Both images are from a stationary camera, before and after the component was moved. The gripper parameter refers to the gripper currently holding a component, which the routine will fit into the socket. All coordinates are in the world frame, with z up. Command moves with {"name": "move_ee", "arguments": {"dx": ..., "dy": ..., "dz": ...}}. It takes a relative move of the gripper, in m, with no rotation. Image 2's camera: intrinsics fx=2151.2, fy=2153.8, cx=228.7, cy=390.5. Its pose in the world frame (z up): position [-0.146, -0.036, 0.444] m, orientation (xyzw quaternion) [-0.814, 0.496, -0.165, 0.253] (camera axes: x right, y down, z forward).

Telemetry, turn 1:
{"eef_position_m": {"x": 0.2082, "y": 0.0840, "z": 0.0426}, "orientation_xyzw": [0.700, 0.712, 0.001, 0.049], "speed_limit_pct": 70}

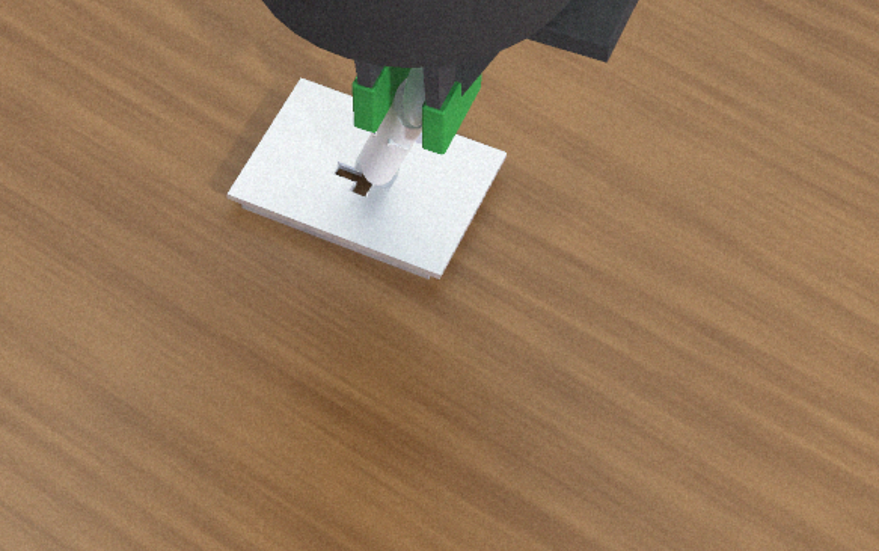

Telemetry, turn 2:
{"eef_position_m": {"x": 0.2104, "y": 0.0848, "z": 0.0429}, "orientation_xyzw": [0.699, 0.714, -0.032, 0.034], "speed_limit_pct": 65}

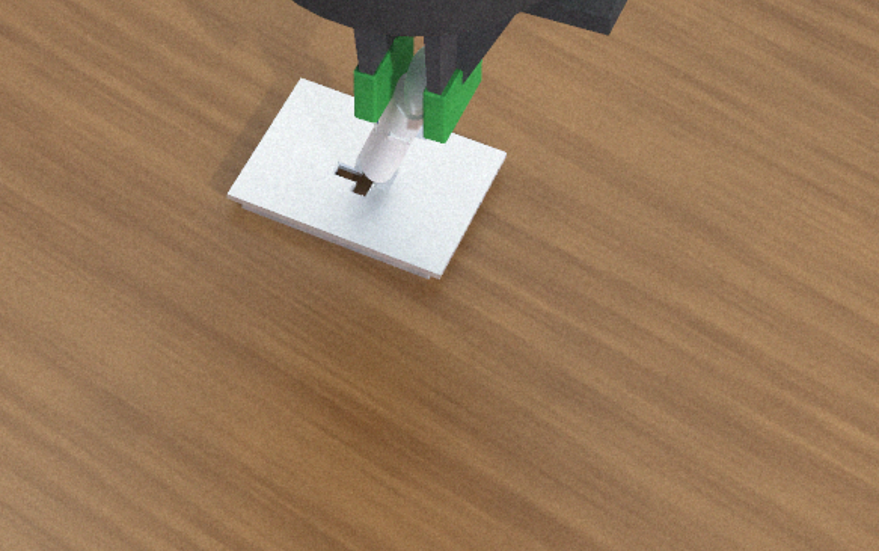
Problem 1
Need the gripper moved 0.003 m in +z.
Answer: {"name": "move_ee", "arguments": {"dx": 0.0000, "dy": 0.0000, "dz": 0.0030}}
